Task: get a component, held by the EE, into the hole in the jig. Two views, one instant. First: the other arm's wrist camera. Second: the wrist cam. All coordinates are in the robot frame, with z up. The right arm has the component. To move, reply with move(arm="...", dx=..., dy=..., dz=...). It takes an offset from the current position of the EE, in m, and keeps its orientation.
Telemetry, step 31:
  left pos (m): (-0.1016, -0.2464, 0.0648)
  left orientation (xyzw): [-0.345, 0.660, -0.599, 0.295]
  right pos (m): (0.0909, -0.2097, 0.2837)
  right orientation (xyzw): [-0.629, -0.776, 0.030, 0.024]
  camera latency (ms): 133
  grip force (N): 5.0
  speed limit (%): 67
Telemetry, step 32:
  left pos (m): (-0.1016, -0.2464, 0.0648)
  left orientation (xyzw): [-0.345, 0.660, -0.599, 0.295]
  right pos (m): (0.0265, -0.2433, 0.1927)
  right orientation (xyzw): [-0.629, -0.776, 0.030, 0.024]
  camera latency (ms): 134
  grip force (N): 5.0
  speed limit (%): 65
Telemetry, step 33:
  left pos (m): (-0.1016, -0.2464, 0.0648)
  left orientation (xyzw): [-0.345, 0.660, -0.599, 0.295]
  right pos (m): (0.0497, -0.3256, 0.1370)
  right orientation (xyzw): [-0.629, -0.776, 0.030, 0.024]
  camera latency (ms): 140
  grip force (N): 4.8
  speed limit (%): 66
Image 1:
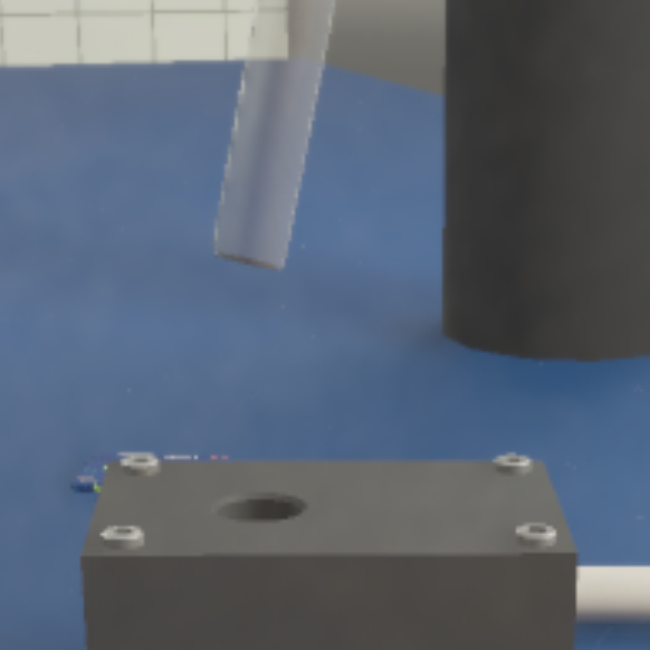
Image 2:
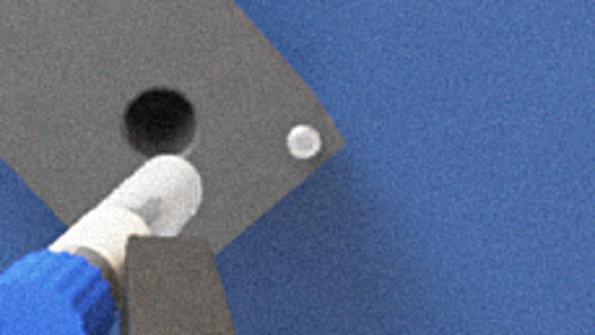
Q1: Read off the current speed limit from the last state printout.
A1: 66%
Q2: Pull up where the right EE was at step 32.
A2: (0.0265, -0.2433, 0.1927)
